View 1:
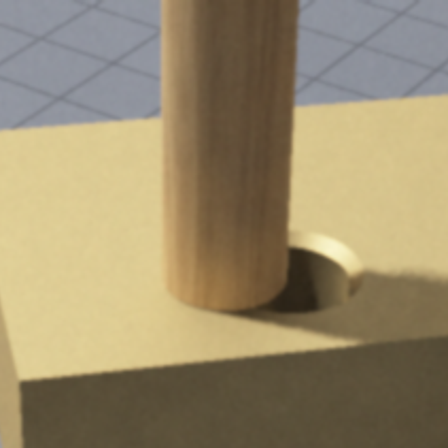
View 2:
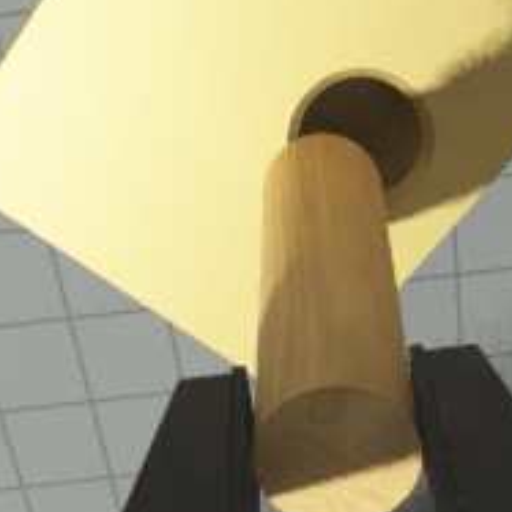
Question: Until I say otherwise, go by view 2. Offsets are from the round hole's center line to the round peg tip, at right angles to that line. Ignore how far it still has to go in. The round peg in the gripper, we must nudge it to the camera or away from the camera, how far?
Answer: To the camera, 5.8 mm.

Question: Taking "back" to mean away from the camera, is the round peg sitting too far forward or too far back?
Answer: too far back

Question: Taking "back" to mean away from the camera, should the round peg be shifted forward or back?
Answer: forward

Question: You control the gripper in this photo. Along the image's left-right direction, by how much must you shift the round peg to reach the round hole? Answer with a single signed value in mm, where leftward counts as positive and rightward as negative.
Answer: -5.8 mm
